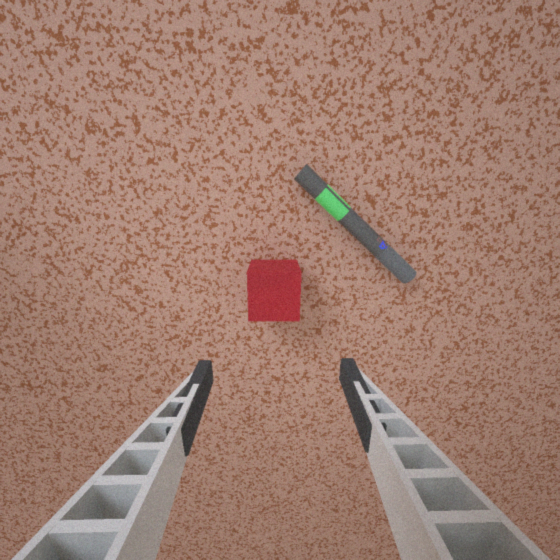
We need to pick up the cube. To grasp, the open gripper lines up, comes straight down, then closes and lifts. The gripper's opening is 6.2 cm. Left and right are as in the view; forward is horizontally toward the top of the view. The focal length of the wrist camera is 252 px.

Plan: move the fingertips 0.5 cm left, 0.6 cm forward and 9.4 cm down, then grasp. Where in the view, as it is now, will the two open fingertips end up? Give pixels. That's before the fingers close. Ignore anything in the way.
(232, 292) and (306, 291)

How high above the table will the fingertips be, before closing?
3.6 cm

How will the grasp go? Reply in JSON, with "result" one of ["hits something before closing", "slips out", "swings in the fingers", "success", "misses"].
{"result": "success"}
